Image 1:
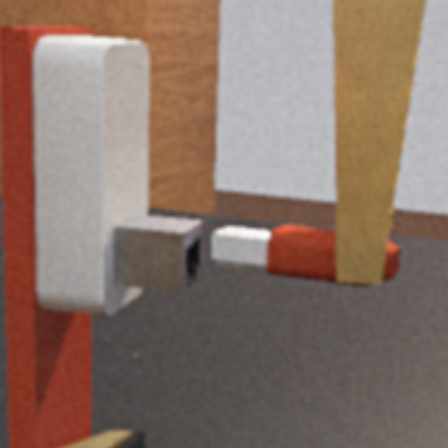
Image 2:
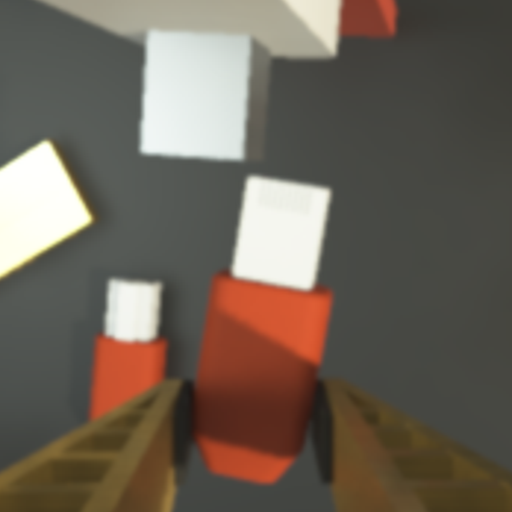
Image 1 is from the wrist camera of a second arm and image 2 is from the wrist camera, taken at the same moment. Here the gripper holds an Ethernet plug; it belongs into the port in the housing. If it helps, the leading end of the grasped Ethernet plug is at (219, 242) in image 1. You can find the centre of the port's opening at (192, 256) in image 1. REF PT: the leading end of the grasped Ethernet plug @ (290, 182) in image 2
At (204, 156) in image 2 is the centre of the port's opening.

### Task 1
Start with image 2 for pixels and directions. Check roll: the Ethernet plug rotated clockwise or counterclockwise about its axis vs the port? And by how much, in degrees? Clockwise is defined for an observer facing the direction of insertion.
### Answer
4° clockwise
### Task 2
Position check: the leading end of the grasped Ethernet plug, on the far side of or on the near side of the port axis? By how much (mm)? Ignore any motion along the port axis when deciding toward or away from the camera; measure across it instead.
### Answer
3.9 mm to the near side
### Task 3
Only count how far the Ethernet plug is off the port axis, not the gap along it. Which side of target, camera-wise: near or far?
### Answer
Near.
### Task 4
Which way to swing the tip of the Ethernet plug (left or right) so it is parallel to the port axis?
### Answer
left
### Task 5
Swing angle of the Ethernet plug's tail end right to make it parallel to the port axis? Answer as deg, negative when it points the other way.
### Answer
+5
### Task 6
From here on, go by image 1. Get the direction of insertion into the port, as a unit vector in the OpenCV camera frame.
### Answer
[-0.99, -0.10, 0.11]
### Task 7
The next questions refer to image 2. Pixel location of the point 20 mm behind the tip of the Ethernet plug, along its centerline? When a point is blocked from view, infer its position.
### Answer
(268, 312)
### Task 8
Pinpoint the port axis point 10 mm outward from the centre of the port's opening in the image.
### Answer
(200, 221)
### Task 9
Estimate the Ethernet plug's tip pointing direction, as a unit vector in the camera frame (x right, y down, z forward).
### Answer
[0.16, -0.97, -0.16]
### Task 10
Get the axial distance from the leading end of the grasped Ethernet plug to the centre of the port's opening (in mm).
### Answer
3.0
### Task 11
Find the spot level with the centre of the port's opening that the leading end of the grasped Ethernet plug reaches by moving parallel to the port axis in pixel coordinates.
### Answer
(291, 163)
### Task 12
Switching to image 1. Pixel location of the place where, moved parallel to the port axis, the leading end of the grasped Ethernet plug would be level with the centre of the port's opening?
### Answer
(208, 241)
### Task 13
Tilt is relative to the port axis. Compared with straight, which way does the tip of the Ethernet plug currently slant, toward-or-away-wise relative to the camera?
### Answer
Away from the camera
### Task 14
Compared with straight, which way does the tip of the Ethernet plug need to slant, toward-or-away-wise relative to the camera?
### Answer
Toward the camera
